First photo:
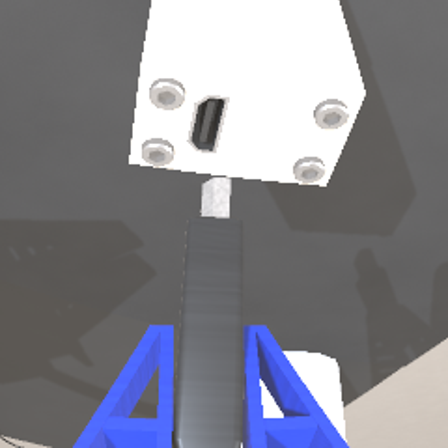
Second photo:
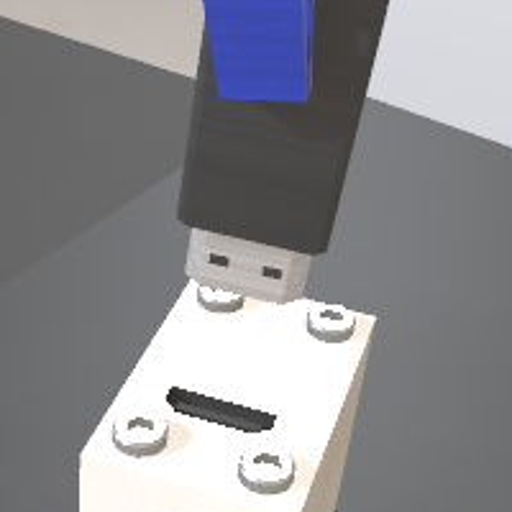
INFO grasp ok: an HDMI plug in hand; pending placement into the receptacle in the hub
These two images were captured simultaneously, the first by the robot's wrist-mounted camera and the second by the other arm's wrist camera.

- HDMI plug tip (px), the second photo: (243, 285)

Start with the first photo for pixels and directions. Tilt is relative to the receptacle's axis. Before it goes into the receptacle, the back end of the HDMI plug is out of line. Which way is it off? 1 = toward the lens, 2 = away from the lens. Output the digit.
2

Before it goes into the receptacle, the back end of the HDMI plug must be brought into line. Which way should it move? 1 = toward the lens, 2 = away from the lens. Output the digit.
1
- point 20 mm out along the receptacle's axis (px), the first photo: (204, 203)

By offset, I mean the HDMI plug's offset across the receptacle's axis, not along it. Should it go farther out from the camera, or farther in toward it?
Farther in toward the camera, 1.0 mm.

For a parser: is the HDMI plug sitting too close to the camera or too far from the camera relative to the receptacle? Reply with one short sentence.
It is too far from the camera.
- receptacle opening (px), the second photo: (218, 411)
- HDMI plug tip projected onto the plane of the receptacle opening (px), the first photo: (215, 128)
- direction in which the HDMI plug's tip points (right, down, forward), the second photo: [-0.14, 0.75, 0.65]

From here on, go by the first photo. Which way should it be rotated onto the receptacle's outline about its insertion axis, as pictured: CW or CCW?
CW
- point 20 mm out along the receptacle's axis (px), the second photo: (234, 281)
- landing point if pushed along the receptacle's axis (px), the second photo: (228, 404)
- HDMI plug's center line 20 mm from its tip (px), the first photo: (210, 301)
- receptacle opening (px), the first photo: (206, 124)
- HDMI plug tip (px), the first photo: (214, 200)
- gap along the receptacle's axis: 18.4 mm
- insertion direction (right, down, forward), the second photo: [-0.08, 0.77, 0.63]
